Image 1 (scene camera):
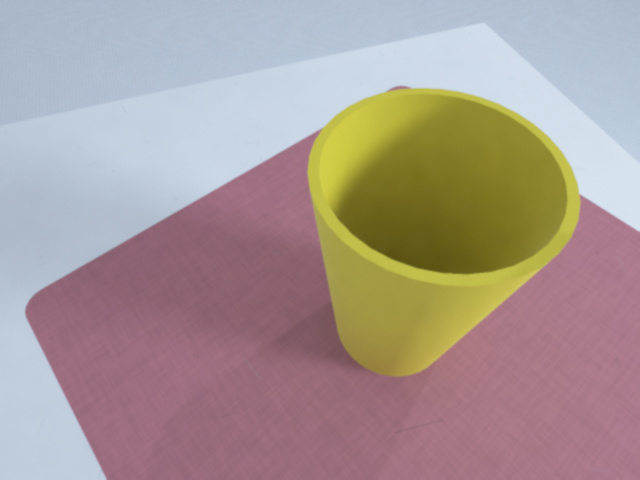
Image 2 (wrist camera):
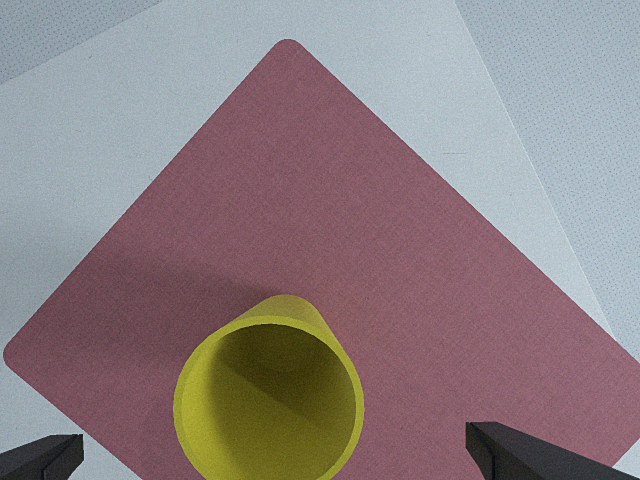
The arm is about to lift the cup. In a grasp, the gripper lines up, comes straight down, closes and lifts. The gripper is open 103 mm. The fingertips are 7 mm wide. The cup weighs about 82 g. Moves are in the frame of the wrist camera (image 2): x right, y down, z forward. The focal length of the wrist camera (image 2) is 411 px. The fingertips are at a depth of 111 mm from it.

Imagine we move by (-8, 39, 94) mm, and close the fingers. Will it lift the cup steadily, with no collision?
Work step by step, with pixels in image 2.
Open fingertips: (177, 429) and (384, 423)
Their height above the table: 82 mm
Way in: clear.
The fingers overlap it by 29 mm from their tips.
Width at the pads: 72 mm
Once gripped, the pads press on it about 20° from head-on.
Weight: about 82 g
Center of mass: (279, 361), 23 mm horizontally from the middle of where it's gripped
The pads can hold that.
Answer: Yes

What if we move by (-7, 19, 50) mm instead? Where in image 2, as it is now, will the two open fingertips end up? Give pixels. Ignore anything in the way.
(140, 430) and (403, 422)

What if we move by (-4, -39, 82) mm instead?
(175, 275) and (395, 271)
